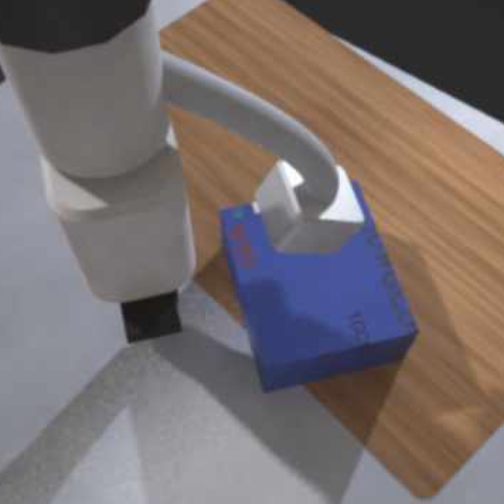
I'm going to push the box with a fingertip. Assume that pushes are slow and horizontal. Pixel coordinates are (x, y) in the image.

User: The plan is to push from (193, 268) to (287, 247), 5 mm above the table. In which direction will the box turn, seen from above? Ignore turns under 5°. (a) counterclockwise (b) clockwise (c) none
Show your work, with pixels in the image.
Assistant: In the image, it goes mostly right.
The center of mass is at (311, 284). Projected to the push's height, it's at (309, 296).
The push's line passes above the center of mass.
Pushing right, above the center of mass, turns it clockwise.
Answer: b
